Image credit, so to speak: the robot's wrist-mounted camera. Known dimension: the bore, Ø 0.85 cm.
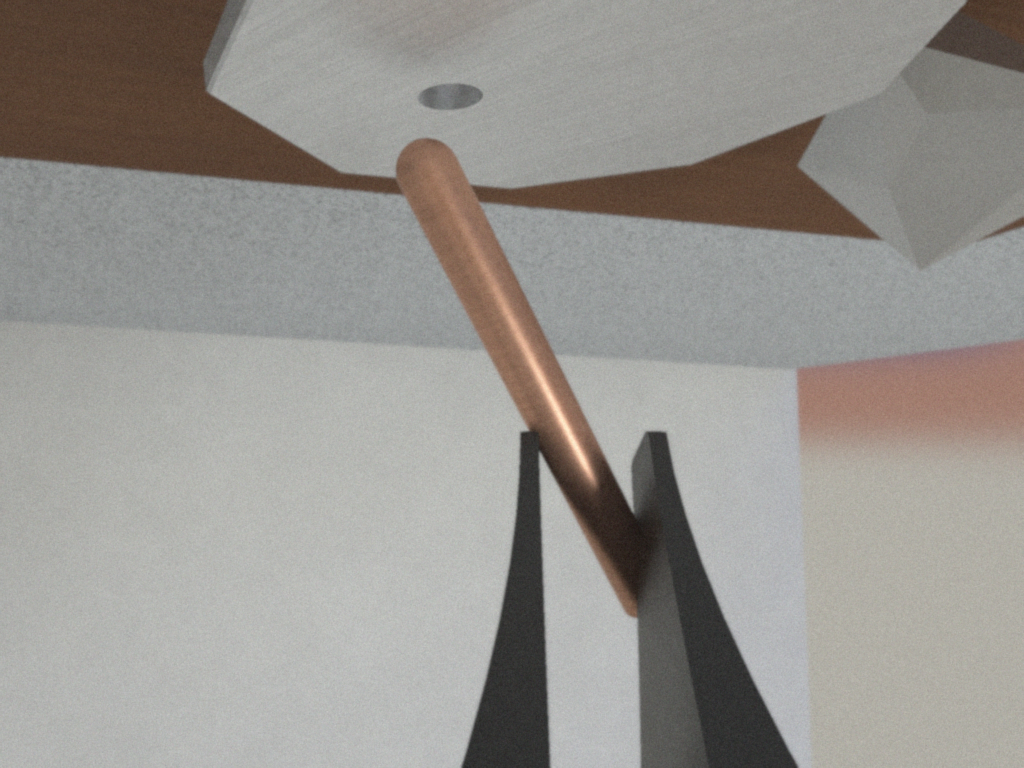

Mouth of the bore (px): (450, 97)
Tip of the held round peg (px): (412, 141)
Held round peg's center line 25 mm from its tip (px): (503, 318)
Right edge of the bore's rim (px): (482, 95)
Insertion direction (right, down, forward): [-0.08, -1.00, -0.03]
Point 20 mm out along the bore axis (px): (463, 252)
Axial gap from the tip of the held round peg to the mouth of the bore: 6.5 mm
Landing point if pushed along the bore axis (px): (408, 88)
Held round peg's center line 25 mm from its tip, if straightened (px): (430, 342)
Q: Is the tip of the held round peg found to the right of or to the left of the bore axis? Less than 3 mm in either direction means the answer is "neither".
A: Left
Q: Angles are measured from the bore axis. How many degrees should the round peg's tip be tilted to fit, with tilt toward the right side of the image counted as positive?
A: 23°
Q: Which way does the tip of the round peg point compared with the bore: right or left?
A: Left
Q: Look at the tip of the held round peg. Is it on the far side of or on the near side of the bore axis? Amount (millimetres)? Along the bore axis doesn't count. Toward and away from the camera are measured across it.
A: Near side, 3.3 mm
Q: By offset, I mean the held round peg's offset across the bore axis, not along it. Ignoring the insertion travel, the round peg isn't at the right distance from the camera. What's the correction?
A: Move it farther from the camera.
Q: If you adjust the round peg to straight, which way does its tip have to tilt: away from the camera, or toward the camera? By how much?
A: Away from the camera, 14 degrees
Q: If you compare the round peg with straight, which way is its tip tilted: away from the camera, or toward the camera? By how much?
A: Toward the camera, 14 degrees
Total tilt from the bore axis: 27 degrees
